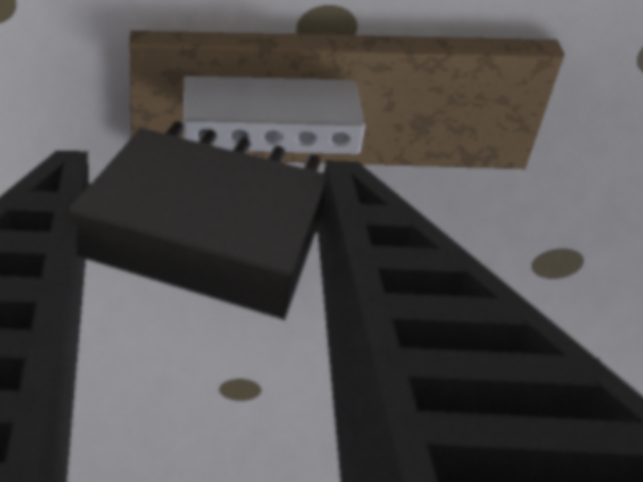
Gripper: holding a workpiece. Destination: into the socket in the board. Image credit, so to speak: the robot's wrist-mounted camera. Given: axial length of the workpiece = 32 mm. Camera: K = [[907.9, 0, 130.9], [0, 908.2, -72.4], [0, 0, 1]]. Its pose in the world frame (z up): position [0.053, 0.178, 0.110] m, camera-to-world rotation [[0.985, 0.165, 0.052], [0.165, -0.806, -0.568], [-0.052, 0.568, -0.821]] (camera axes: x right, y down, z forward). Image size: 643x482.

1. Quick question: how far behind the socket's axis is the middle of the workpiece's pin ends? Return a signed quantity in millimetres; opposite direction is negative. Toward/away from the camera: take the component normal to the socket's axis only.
-5

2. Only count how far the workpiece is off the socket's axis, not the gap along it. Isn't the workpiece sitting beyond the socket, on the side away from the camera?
No

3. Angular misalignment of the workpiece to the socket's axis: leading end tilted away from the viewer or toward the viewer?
Away

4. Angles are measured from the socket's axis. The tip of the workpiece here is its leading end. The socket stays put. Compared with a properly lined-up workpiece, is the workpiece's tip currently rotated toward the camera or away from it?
The tip is rotated 24° away from the camera.

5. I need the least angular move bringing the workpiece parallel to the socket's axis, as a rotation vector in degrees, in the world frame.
[17, 22, 0]

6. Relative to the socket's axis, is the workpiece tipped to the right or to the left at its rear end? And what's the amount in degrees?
Left, 16°

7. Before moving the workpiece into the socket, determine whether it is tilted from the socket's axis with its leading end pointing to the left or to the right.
Right

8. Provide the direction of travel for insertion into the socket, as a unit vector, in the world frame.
[0.00, 0.00, -1.00]

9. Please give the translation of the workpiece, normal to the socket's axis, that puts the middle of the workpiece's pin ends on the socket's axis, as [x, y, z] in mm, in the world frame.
[5.5, -3.5, 0.0]

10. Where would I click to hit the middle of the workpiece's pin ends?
(244, 143)

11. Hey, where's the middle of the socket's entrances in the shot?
(272, 137)

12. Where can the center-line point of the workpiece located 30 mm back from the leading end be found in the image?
(179, 252)

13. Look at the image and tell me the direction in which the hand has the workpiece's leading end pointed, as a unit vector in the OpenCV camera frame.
[0.36, -0.20, 0.91]

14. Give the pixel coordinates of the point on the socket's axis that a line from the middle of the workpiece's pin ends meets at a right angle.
(275, 164)

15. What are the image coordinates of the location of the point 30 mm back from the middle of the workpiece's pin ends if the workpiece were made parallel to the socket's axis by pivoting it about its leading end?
(257, 337)

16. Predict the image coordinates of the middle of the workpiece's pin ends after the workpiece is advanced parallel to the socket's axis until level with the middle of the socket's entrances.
(242, 116)

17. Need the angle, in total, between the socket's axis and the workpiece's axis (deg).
28°
